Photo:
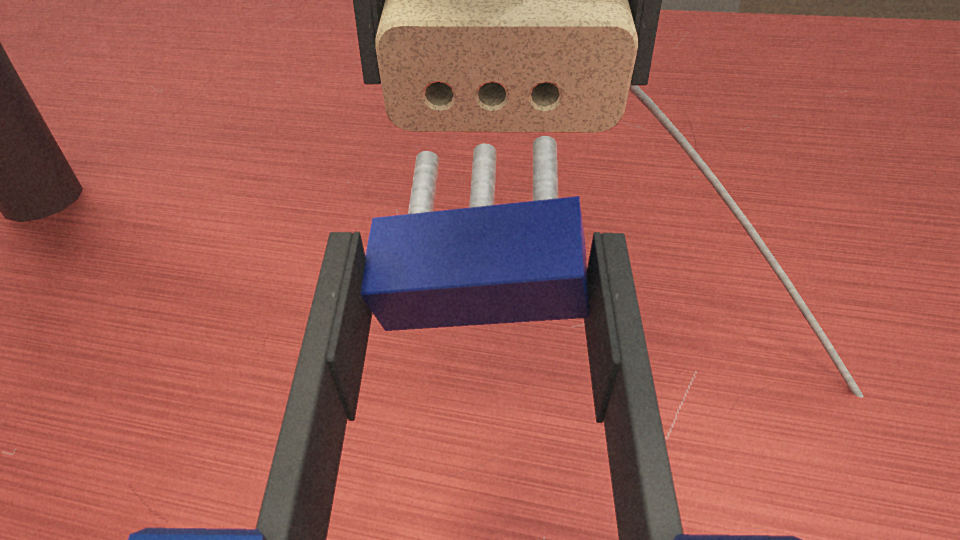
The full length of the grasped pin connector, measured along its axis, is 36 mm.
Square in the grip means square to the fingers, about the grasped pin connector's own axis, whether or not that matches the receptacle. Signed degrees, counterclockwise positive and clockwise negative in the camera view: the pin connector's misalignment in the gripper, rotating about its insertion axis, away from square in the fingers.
12°

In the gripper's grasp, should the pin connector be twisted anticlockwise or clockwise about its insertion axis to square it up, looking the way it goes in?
Clockwise

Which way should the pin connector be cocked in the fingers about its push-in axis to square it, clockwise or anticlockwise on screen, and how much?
clockwise, 12°

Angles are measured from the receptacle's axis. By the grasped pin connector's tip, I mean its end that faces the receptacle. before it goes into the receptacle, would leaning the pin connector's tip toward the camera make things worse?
yes

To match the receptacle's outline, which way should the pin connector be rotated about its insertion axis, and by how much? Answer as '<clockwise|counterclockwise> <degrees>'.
clockwise 11

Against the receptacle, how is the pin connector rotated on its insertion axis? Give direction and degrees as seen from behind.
Anticlockwise 11°

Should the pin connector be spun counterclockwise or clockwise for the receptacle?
Clockwise

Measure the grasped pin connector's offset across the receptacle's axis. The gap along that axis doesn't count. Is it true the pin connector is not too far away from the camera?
Yes

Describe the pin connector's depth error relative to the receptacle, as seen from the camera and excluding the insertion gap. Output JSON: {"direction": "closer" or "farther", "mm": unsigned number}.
{"direction": "closer", "mm": 1.8}

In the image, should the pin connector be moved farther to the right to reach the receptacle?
Yes
